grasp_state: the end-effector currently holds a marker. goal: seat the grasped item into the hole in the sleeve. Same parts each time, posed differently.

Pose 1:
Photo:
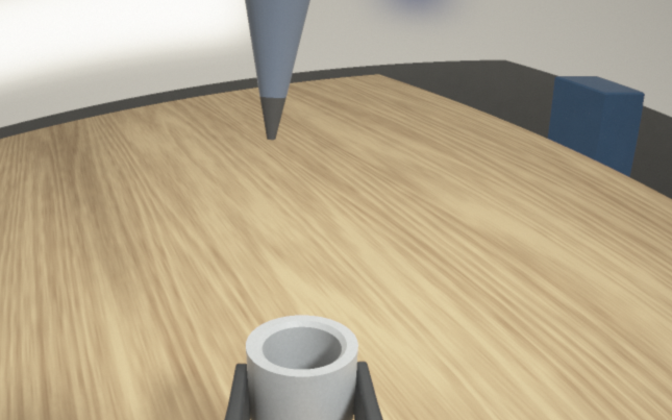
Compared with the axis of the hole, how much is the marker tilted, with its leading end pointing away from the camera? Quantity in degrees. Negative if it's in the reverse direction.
-3

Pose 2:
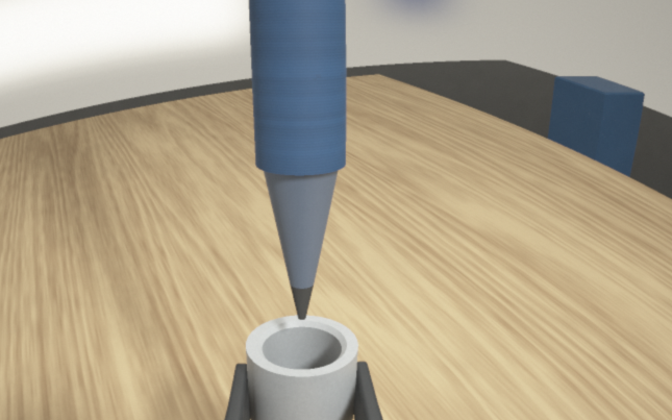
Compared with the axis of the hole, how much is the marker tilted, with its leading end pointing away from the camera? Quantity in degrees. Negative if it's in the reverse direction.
0

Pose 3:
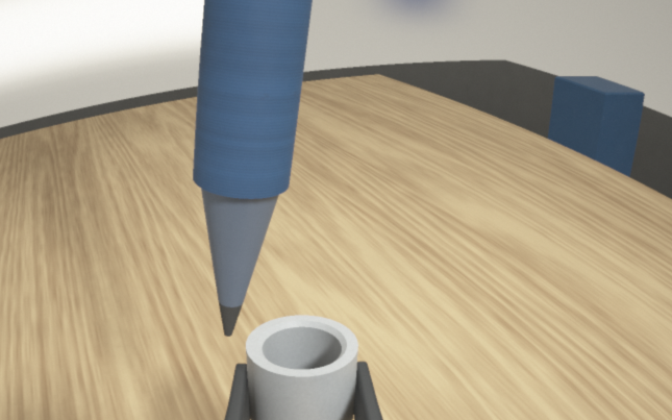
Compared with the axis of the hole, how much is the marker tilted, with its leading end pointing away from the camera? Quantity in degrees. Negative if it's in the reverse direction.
+5

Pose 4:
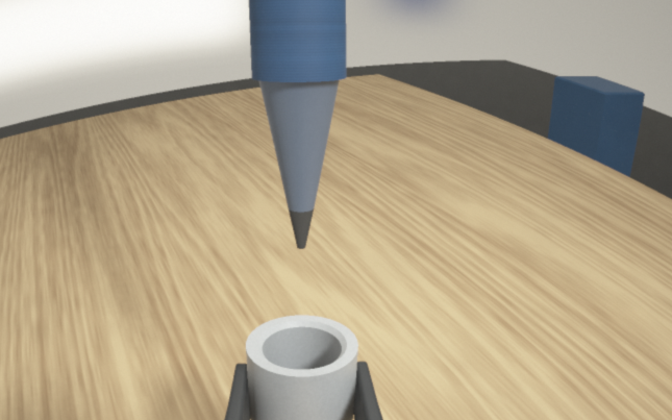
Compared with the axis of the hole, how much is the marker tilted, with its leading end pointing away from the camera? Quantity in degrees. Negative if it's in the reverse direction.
0

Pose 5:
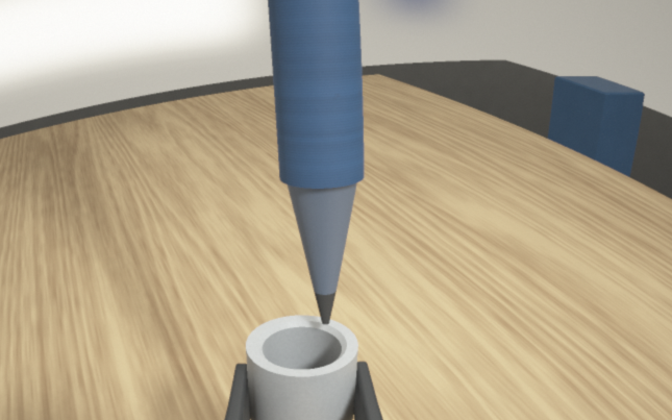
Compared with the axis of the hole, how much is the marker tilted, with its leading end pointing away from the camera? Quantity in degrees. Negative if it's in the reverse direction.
-1

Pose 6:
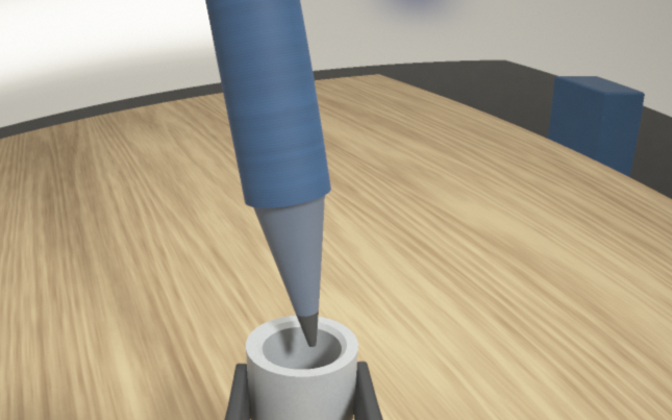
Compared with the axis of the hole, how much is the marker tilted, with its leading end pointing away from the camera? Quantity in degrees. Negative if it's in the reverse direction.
-3

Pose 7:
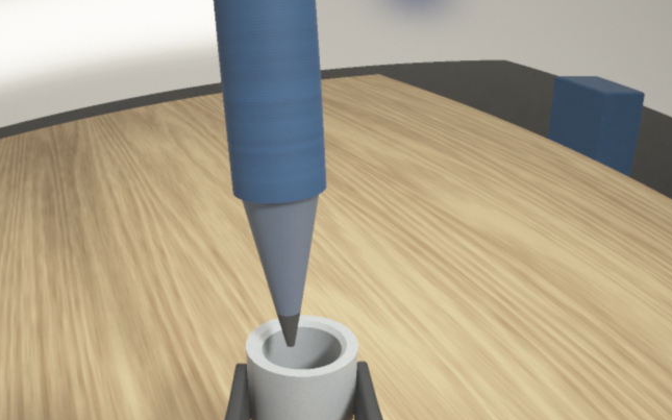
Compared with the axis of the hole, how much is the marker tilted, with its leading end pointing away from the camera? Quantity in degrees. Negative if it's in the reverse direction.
0

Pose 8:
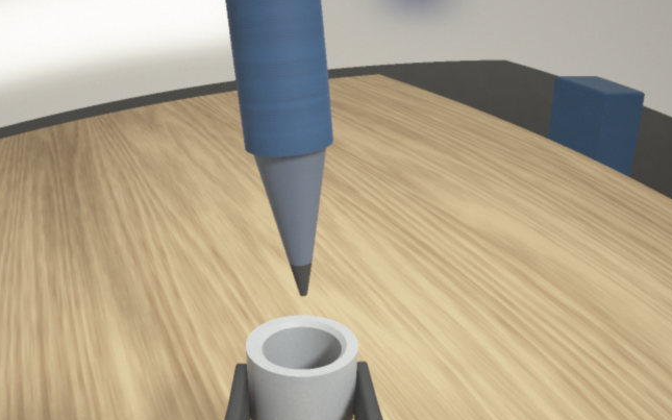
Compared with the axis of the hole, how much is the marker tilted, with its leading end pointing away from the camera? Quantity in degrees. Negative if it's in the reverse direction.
+3
